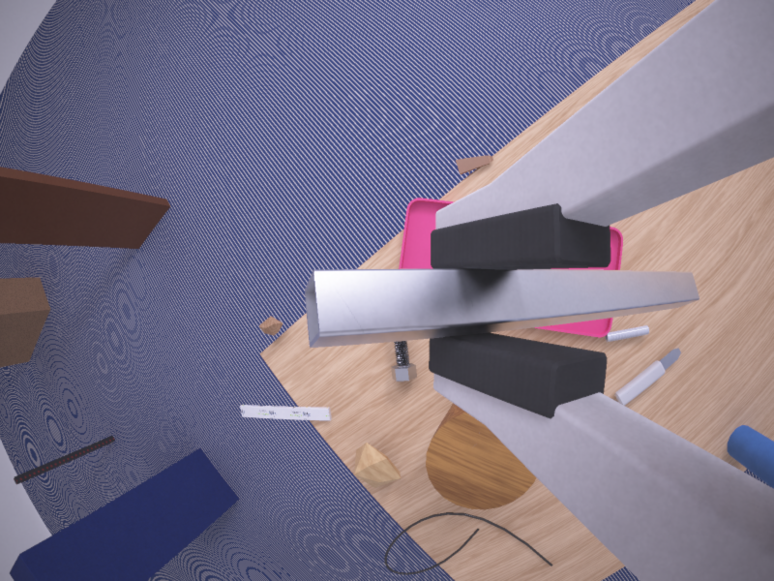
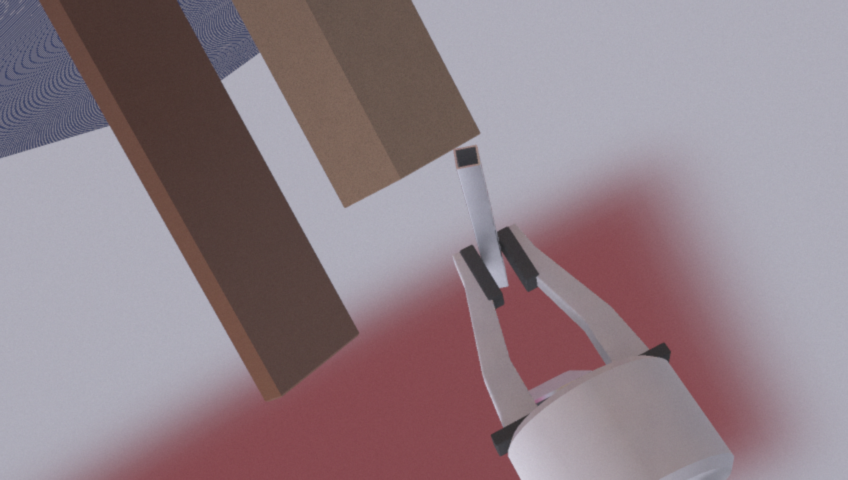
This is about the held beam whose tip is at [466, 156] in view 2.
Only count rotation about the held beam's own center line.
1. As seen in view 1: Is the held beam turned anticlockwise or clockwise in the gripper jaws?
Anticlockwise
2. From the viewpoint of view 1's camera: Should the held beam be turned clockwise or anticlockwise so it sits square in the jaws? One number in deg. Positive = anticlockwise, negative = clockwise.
-19
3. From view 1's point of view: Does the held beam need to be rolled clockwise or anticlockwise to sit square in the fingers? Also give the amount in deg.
Clockwise, 19 degrees
